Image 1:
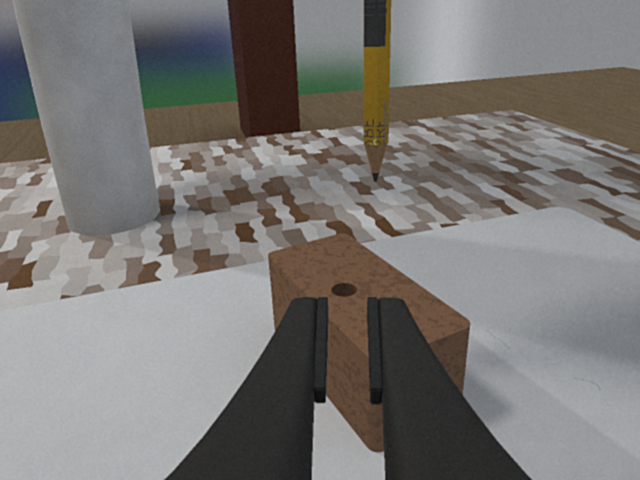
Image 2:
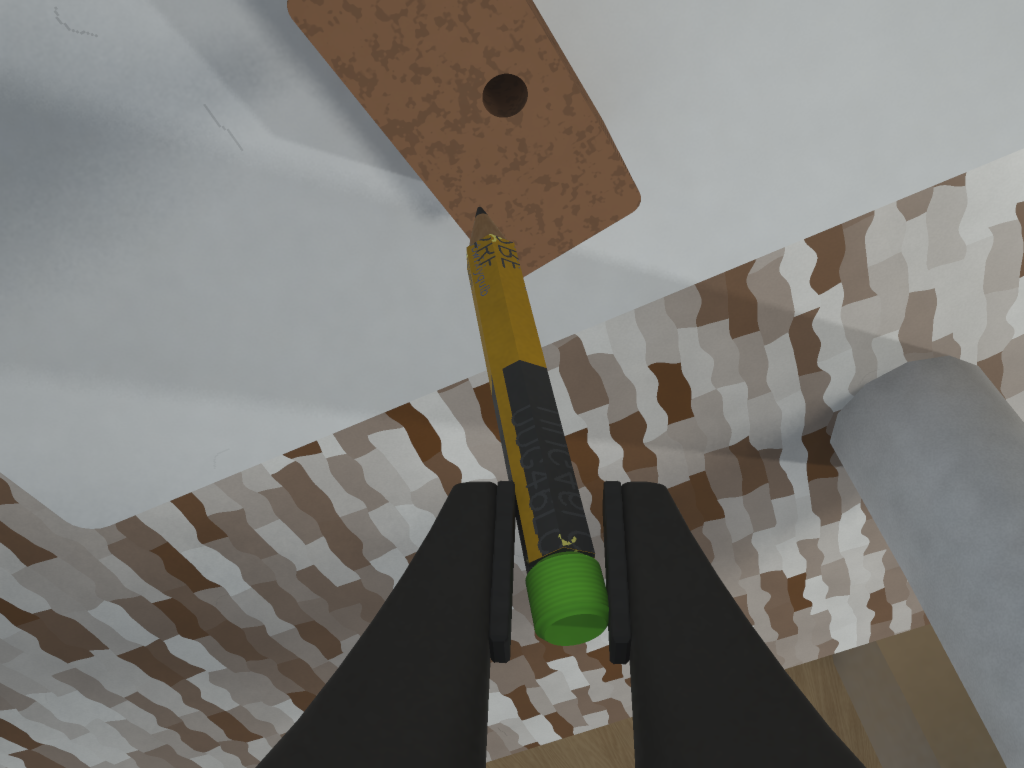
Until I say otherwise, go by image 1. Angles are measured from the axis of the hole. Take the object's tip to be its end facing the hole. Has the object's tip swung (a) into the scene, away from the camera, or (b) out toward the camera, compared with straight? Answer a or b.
b
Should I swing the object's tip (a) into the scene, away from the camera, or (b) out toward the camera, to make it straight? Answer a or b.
a
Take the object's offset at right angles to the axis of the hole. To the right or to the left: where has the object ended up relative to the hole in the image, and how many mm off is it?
To the right, 11.5 mm
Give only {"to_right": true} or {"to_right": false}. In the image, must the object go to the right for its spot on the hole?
{"to_right": false}
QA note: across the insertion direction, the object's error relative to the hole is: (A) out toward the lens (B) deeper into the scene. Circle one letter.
B
